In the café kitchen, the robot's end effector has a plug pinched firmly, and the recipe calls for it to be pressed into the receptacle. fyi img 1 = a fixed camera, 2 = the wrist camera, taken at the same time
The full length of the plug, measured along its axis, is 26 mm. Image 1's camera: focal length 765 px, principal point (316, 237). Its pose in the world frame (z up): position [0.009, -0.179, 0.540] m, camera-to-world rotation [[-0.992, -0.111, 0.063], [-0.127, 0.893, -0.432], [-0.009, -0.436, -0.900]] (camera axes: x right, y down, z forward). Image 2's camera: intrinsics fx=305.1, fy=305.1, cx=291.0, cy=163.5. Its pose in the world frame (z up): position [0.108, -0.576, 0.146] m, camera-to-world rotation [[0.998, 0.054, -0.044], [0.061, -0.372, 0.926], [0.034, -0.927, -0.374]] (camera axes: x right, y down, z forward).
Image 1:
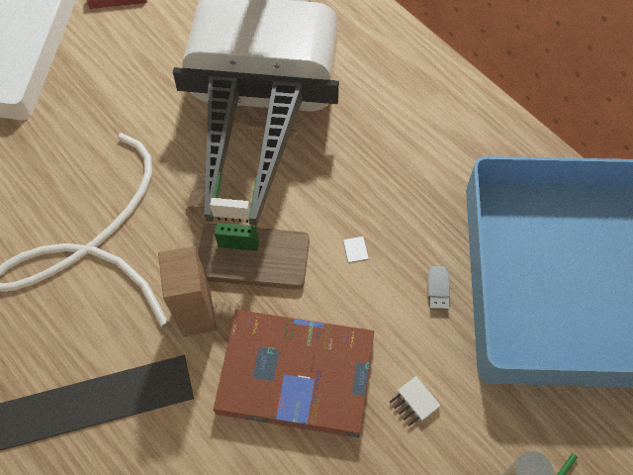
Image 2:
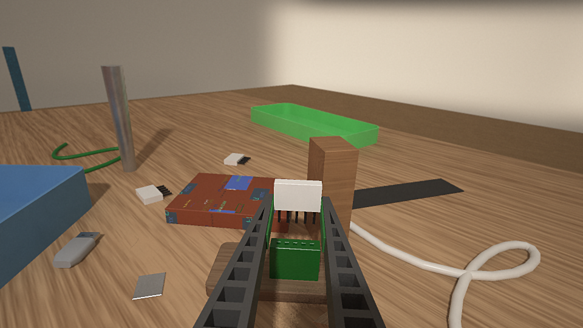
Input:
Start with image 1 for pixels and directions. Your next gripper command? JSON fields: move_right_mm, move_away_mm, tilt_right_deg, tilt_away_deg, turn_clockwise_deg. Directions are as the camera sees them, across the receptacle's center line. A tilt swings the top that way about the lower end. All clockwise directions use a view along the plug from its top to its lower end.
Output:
{"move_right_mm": 0.0, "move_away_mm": -0.2, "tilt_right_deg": 0, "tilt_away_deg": 0, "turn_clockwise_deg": 0}

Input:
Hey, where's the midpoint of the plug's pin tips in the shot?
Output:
(233, 220)

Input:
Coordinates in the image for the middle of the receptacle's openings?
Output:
(235, 230)

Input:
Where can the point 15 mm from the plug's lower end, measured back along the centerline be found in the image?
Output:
(231, 210)

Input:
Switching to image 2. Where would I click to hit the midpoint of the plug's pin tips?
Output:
(296, 222)

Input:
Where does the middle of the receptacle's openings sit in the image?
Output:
(295, 243)

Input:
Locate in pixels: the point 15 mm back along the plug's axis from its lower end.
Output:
(297, 200)

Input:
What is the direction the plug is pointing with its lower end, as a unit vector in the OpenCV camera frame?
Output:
[-0.03, 0.93, 0.37]

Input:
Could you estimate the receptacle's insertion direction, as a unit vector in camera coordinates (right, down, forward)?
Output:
[-0.03, 0.93, 0.37]

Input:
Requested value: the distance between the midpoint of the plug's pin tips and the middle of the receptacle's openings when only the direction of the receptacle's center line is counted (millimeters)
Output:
15

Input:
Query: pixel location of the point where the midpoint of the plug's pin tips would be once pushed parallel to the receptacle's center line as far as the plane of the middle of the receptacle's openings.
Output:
(295, 243)

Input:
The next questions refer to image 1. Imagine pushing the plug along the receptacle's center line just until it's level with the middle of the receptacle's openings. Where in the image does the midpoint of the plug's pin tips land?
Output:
(235, 229)
